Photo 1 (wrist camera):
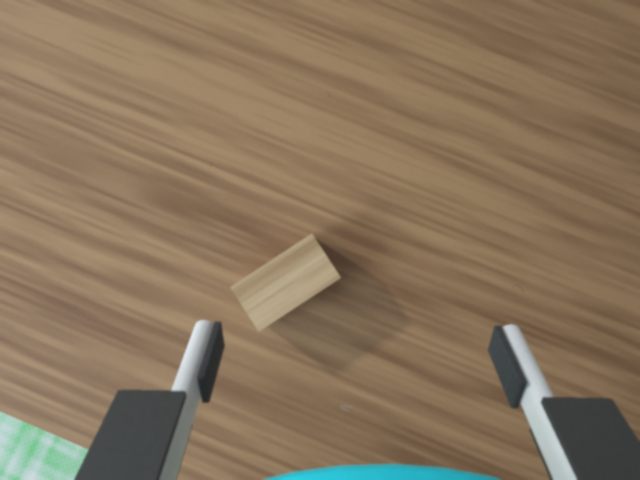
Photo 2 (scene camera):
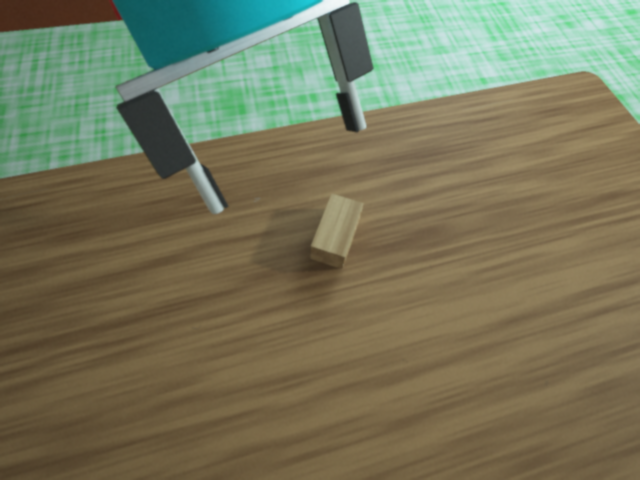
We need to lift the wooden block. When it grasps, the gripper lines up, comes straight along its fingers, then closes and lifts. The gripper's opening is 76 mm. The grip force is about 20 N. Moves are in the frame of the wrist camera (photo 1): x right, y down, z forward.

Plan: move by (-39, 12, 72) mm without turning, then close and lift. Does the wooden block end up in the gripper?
No.

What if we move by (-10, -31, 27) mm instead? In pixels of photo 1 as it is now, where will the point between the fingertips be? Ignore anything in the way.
(322, 229)

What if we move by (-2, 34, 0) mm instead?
(350, 453)
